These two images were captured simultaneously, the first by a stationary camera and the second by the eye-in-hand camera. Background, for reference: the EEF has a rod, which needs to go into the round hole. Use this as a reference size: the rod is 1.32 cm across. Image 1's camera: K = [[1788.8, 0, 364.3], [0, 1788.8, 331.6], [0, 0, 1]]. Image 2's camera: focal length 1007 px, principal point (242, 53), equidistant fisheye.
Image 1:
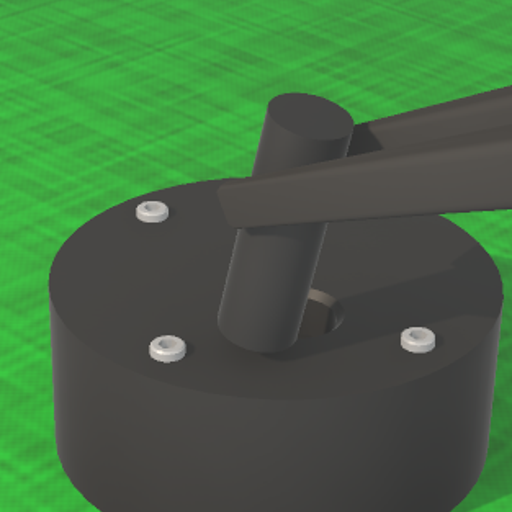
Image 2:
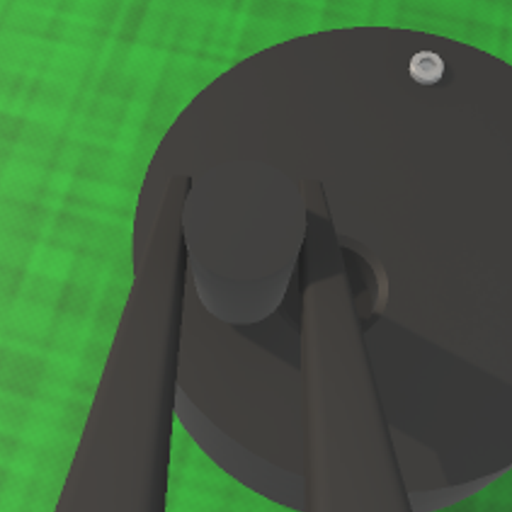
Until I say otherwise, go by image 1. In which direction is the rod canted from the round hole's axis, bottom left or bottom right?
left
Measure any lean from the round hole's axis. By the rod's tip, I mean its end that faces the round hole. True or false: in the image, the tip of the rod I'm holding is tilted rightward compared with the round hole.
False
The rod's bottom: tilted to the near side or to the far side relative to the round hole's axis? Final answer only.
far side
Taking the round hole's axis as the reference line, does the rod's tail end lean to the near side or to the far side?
near side
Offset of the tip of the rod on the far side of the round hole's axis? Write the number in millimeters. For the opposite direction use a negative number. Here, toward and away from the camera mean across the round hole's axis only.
-12
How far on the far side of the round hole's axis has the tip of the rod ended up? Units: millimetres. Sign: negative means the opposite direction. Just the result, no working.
-12
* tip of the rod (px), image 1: (257, 327)
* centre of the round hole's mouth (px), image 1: (292, 311)
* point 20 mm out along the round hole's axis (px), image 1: (296, 205)
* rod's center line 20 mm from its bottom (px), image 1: (283, 225)
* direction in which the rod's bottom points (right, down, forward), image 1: [-0.23, 0.79, 0.57]
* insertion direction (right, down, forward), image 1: [-0.05, 0.86, 0.51]
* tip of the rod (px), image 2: (241, 279)
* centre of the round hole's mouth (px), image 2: (330, 286)
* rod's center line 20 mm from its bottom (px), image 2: (242, 253)
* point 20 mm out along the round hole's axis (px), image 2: (343, 232)
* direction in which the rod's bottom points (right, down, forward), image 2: [-0.01, 0.38, 0.93]
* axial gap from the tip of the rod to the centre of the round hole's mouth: 4 mm
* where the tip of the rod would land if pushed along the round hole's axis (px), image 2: (241, 288)
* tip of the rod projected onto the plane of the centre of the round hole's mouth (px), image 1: (256, 347)
